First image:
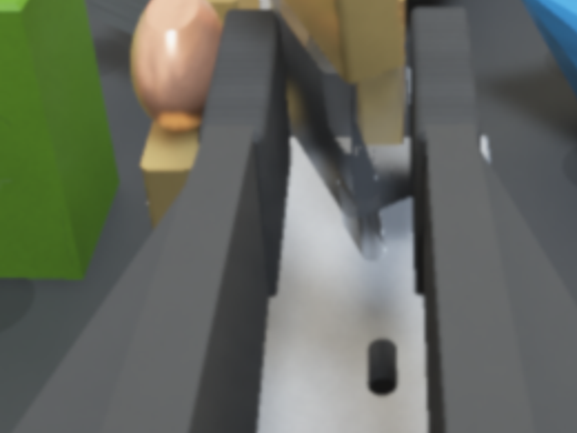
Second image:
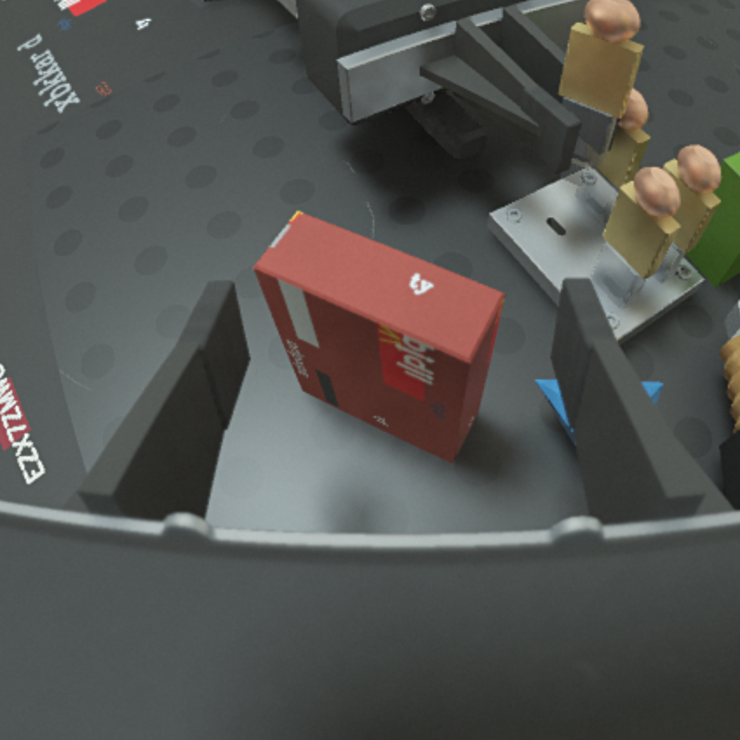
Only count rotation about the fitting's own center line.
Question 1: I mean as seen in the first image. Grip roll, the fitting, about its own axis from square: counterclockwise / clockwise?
counterclockwise
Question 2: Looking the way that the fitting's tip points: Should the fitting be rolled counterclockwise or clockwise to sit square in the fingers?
clockwise
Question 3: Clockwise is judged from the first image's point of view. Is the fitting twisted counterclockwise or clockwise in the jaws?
counterclockwise
